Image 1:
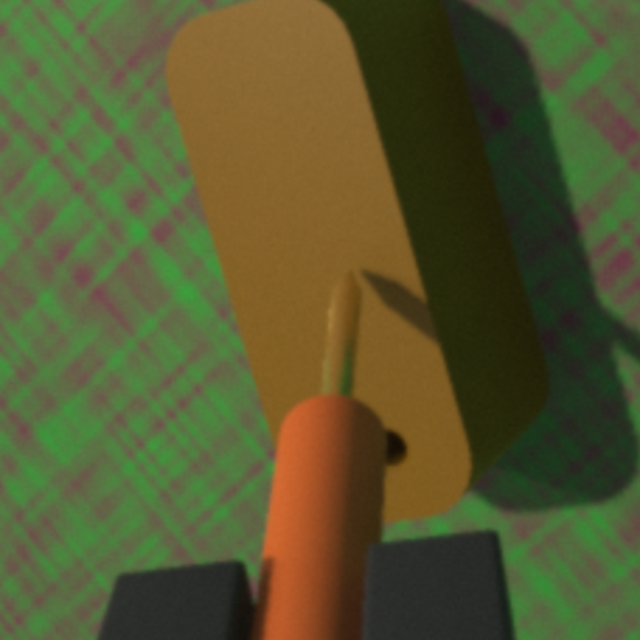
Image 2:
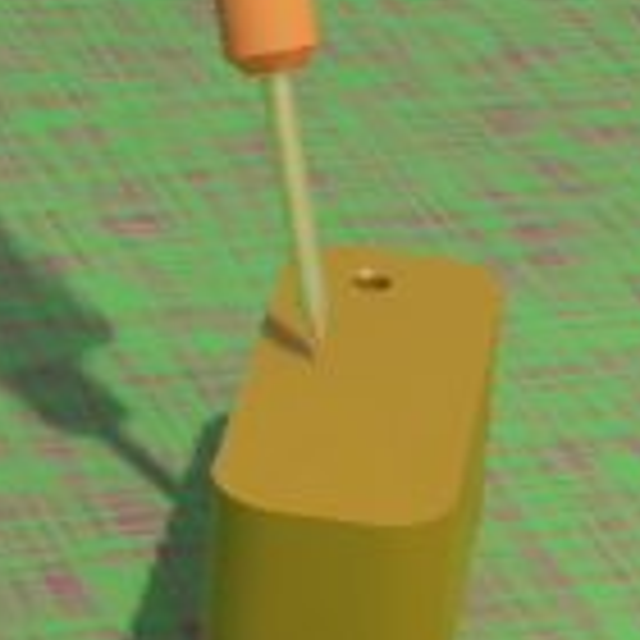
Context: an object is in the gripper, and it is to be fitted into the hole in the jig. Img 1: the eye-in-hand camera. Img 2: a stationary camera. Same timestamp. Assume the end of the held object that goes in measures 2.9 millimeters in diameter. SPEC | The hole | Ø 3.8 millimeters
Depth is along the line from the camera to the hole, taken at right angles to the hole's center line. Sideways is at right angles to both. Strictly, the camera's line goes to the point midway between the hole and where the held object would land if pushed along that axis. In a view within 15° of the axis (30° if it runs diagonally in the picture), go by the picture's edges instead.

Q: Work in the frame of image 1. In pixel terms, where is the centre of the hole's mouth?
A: (388, 450)
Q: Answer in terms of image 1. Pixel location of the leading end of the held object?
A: (349, 271)
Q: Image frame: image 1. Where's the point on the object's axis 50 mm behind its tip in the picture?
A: (316, 617)
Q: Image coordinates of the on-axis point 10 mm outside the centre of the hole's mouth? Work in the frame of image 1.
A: (346, 488)
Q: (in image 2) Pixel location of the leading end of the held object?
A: (321, 348)
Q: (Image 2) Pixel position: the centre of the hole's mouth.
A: (370, 279)
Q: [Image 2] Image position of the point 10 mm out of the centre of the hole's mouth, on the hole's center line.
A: (378, 186)
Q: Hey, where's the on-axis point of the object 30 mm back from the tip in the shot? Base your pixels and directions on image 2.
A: (267, 31)
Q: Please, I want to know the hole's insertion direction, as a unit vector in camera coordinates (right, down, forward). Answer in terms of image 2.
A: [-0.08, 0.97, 0.25]
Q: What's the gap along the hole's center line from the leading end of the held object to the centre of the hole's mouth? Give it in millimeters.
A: 2 mm
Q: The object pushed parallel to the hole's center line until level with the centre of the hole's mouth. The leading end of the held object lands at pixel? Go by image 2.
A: (319, 364)
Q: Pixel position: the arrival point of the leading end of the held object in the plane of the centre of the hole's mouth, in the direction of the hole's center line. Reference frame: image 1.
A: (356, 266)
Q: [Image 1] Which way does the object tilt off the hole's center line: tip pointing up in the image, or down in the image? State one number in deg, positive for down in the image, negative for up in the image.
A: -25
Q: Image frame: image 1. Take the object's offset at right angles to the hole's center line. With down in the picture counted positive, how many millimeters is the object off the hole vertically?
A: -17 mm
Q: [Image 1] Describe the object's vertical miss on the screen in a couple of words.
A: Too far up
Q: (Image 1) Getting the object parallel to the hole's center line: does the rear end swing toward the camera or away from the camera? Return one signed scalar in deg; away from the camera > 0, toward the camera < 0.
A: 8
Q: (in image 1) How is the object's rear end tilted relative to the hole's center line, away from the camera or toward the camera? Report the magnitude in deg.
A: toward, 8°
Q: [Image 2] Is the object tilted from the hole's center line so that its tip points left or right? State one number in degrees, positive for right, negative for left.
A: 15
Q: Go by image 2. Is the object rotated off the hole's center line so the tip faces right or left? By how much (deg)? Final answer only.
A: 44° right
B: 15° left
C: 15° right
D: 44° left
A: C
